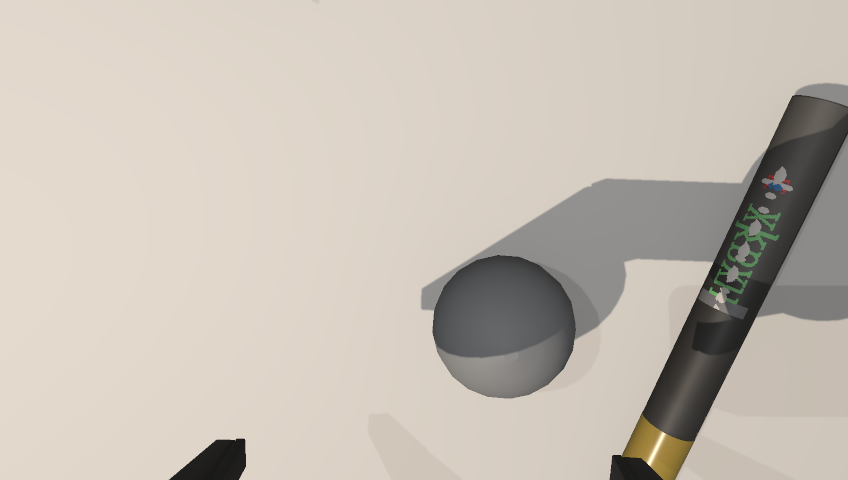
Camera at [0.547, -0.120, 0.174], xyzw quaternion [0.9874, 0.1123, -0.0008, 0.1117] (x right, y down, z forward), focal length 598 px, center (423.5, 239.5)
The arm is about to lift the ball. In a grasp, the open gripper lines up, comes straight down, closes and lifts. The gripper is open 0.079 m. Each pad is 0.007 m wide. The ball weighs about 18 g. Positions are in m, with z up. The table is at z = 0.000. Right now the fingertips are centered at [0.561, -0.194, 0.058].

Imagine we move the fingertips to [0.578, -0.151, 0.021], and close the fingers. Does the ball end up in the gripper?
No.
